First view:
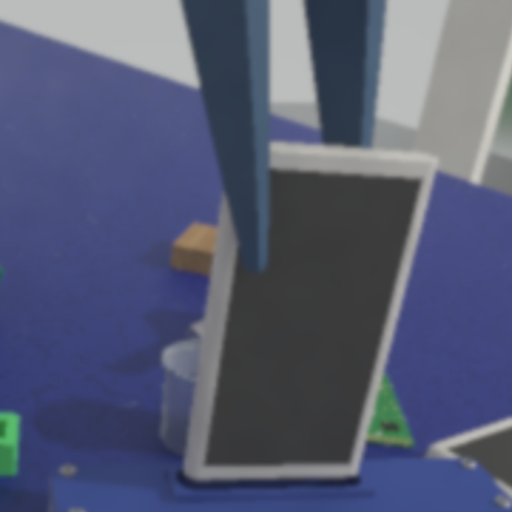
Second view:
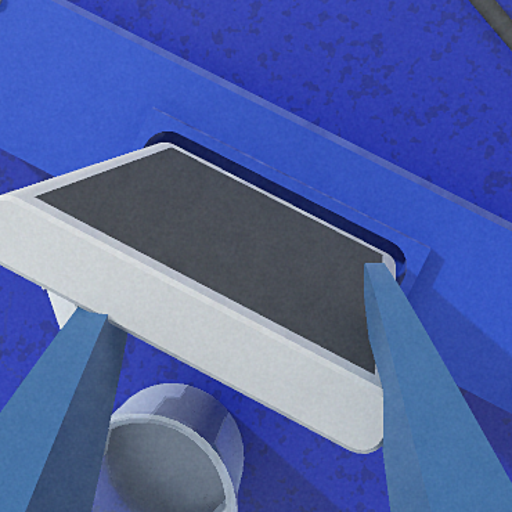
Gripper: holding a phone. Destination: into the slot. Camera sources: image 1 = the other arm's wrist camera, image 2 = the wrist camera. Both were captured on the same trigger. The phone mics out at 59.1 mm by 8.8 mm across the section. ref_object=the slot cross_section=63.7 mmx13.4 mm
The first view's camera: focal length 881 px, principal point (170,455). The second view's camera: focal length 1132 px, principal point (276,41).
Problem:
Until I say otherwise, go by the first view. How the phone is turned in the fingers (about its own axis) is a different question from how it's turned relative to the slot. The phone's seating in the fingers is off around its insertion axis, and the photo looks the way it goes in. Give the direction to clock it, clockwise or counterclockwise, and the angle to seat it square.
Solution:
counterclockwise, 26.3°

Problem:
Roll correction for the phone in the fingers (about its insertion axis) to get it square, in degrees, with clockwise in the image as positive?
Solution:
-26.3°
